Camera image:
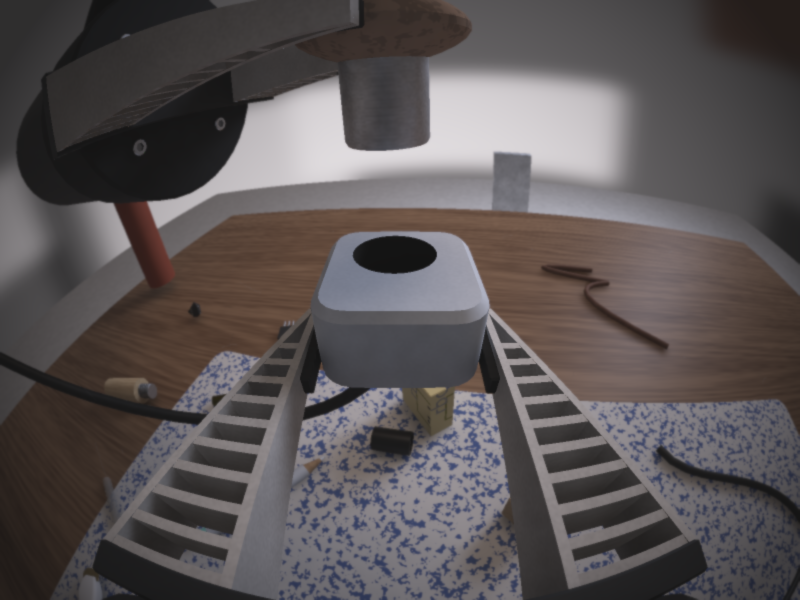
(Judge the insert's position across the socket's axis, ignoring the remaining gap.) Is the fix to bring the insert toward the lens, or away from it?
Toward the lens, 3 mm.
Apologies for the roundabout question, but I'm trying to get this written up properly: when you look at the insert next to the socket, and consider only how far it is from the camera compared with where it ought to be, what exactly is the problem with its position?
It's too far from the camera
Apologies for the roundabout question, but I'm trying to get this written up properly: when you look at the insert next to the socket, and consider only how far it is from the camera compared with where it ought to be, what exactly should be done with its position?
Move it closer to the camera
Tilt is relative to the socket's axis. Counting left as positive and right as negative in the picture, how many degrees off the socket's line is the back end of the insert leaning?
2°
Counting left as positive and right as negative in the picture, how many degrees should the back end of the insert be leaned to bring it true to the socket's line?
-2°
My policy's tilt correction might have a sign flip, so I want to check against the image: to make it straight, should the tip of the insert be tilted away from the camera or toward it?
The tip should be tilted toward the camera.
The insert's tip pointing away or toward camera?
away
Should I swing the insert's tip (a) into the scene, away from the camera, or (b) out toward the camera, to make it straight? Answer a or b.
b
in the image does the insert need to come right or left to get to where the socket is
right
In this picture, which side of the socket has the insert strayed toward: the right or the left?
It has strayed toward the left.
